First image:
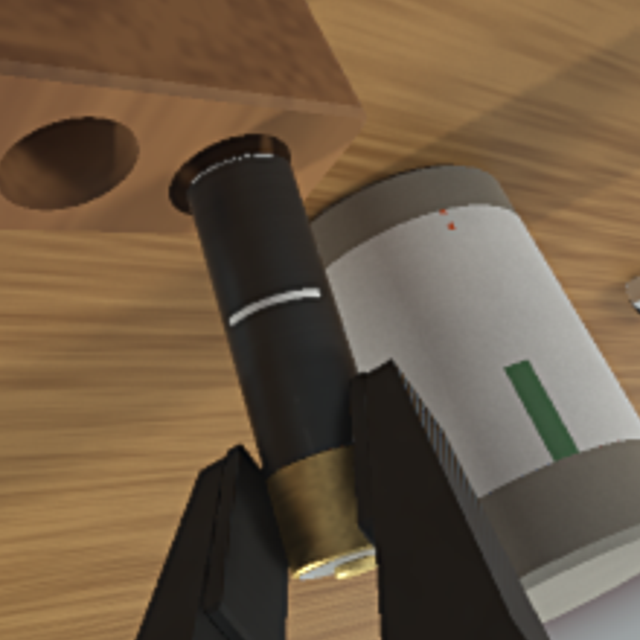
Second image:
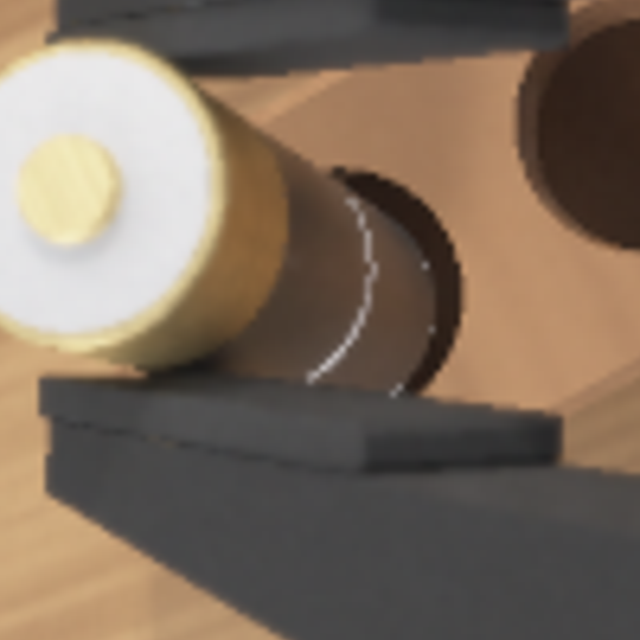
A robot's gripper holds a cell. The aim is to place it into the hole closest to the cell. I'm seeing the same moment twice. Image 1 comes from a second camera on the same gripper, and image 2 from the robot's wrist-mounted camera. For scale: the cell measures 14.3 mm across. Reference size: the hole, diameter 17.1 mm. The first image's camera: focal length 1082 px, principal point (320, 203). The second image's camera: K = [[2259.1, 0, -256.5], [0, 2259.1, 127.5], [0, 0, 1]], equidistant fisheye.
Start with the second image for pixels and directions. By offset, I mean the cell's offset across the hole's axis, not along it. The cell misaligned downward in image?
Yes
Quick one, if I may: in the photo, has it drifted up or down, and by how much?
Down, 0.8 mm
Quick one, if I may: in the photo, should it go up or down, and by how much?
Up, 0.8 mm
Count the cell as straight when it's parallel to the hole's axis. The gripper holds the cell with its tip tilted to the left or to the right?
The tip is tilted to the right.
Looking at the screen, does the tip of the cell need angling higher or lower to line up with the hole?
Higher
